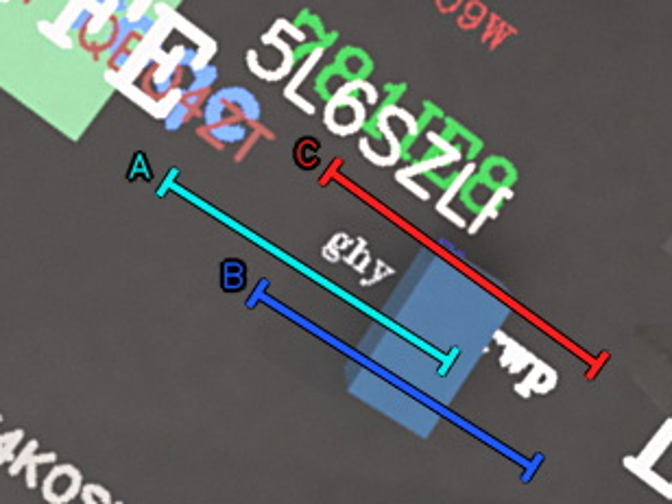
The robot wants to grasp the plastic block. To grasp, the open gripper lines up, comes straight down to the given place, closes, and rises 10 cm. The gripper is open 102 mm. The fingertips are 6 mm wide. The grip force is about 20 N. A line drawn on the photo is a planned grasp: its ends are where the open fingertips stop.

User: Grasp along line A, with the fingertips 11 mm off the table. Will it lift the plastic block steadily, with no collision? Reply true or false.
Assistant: false
